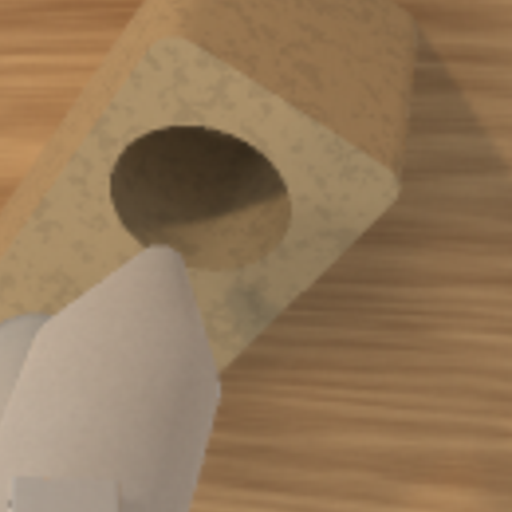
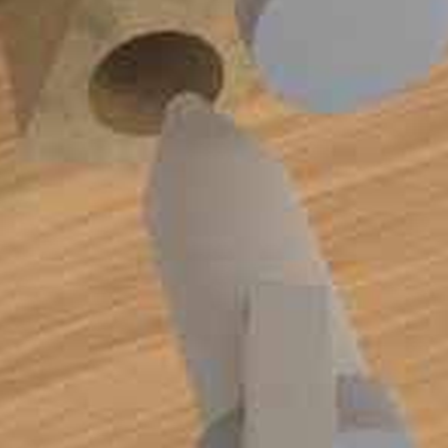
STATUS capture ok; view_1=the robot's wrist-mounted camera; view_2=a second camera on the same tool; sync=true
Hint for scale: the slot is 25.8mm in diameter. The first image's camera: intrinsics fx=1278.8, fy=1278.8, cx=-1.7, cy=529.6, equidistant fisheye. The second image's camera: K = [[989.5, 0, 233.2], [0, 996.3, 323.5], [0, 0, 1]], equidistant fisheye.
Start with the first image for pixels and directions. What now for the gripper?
Shift the gripped test tube 2 mm right and 4 mm to the near side. Then push it straight in.
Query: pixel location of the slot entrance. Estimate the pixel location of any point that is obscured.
(199, 201)
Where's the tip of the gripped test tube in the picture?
(162, 262)
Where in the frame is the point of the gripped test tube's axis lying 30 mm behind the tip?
(108, 422)
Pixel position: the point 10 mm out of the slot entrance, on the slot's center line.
(185, 246)
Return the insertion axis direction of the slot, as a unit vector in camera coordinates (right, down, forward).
[0.30, -0.78, 0.55]
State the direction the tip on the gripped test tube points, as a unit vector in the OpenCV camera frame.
[0.30, -0.78, 0.55]
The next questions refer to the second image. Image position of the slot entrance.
(156, 86)
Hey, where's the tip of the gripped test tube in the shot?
(183, 105)
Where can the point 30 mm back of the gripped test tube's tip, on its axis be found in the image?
(228, 236)
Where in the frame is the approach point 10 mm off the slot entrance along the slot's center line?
(168, 123)
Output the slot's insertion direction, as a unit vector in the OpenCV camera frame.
[-0.26, -0.81, 0.53]
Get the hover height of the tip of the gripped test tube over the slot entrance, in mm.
10 mm
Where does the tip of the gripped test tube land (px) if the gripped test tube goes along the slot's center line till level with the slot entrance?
(170, 68)
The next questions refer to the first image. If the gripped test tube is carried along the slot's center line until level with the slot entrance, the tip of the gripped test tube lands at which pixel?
(177, 216)
